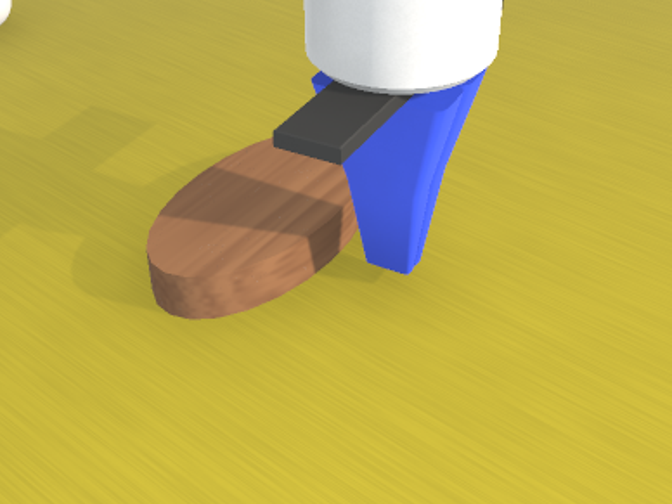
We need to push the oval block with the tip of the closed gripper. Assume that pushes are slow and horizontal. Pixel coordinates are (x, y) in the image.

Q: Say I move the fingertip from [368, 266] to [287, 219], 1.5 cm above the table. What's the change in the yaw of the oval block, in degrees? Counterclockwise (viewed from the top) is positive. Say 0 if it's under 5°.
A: 0

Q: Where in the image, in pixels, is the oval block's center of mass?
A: [264, 216]

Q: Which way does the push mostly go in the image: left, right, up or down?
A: left
